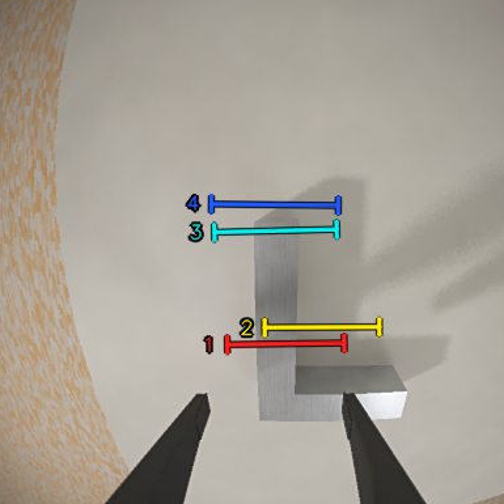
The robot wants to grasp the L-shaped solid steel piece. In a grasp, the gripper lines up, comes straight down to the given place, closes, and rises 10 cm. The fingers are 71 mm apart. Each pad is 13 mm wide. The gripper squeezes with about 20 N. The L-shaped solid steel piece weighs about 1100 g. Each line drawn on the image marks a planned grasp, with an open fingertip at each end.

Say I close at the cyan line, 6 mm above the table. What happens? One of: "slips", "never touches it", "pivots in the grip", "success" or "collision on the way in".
pivots in the grip
